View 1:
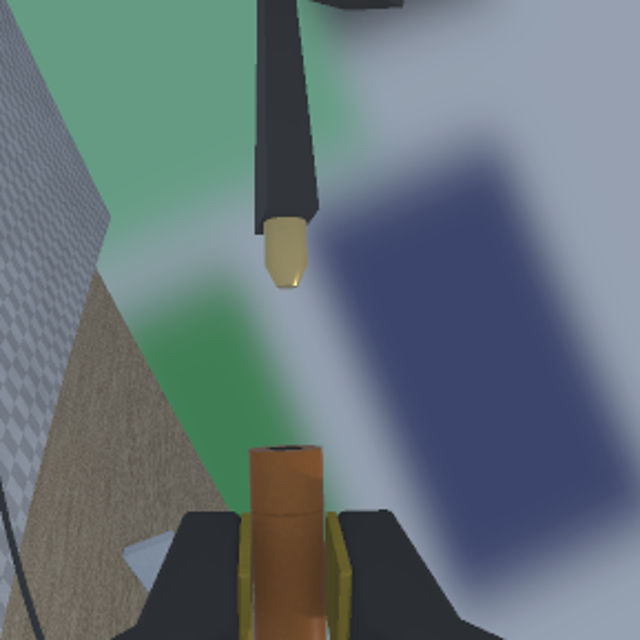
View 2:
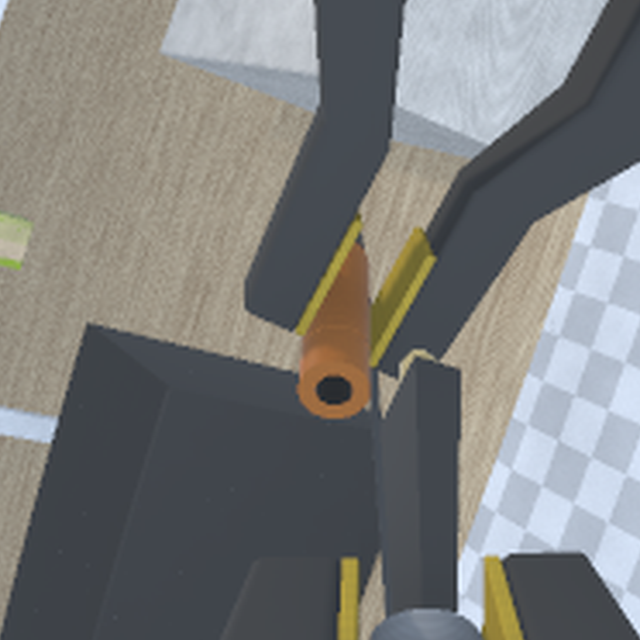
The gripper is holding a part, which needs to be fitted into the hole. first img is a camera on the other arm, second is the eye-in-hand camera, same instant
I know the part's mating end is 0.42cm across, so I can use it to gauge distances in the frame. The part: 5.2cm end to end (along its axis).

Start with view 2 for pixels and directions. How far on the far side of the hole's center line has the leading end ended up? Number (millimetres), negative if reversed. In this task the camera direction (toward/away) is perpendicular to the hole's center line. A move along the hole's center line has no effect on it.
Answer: -17.7
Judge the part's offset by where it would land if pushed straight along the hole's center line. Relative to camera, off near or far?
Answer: Near
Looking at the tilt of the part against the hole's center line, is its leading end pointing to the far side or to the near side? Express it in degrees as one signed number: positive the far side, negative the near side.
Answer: -3
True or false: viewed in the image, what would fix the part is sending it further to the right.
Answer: False
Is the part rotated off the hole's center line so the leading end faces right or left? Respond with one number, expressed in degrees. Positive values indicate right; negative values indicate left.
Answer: 1
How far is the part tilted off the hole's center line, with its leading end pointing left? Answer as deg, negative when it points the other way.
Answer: -1
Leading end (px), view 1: [287, 287]
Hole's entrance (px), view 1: [285, 448]
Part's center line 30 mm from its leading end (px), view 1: [276, 17]
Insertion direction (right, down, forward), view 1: [0.03, 1.00, -0.06]
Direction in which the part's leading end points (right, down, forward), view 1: [0.03, 0.99, -0.11]
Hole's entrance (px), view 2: [334, 390]
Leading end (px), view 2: [418, 356]
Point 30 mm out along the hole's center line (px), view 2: [329, 564]
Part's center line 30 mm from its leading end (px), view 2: [424, 578]
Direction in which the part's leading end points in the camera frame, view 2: [0.00, -0.60, 0.80]
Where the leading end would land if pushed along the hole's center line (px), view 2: [412, 269]
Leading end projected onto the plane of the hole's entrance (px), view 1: [293, 466]
